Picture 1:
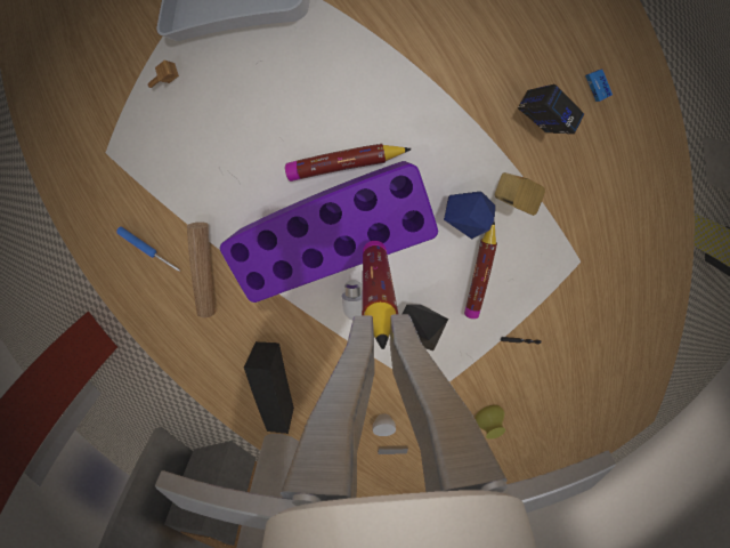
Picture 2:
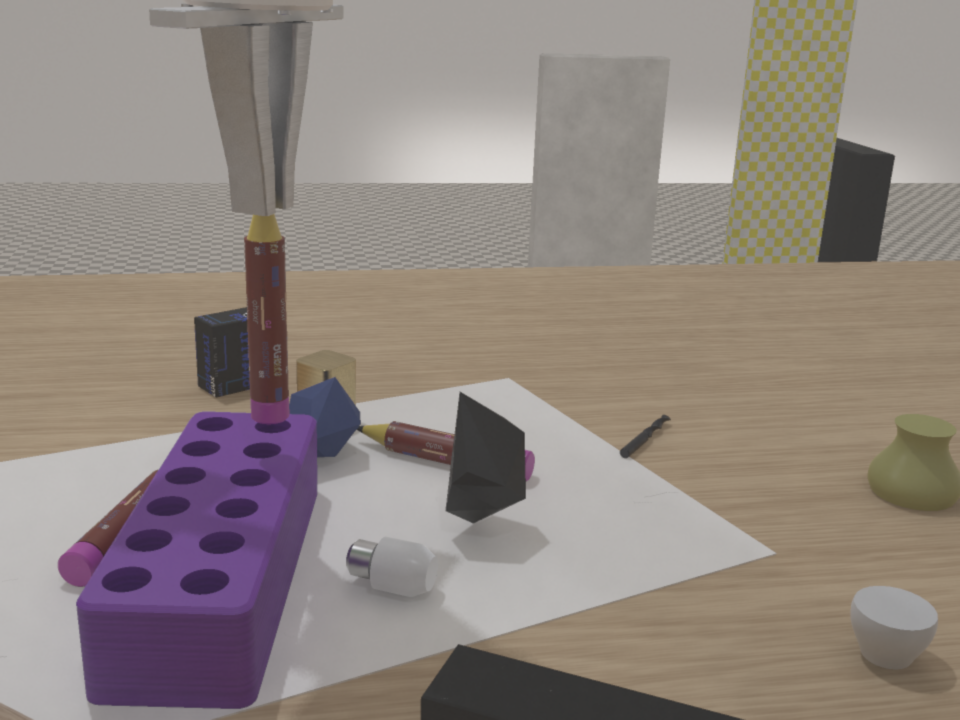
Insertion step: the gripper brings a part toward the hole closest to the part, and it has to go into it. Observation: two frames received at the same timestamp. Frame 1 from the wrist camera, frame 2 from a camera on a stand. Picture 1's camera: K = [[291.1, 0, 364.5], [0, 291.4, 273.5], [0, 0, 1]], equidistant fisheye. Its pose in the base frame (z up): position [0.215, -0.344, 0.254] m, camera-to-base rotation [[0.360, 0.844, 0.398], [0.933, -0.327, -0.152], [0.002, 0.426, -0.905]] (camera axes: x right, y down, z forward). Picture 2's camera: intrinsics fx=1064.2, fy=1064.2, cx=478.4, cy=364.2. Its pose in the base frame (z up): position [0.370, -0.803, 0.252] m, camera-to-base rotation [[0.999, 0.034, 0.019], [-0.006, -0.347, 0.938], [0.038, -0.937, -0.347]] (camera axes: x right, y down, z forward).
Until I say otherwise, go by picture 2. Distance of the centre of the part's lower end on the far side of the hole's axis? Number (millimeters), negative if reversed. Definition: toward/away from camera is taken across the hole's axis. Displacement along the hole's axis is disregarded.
-7
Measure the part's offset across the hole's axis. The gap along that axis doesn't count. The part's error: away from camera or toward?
Toward the camera.
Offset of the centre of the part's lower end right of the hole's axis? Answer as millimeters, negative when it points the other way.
4
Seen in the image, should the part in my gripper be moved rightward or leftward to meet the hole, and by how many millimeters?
Leftward, 4 mm
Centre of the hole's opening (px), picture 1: (378, 233)
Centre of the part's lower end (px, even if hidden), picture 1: (374, 251)
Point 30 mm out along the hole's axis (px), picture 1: (380, 247)
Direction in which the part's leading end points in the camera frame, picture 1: [0.00, -0.43, 0.90]
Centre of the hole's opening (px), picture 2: (262, 450)
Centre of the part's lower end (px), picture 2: (270, 417)
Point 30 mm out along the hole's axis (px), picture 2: (260, 389)
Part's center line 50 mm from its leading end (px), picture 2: (266, 311)
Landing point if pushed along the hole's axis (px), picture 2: (271, 456)
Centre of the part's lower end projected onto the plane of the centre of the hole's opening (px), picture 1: (373, 242)
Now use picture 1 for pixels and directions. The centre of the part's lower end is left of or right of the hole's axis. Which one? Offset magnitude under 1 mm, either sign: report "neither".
Left
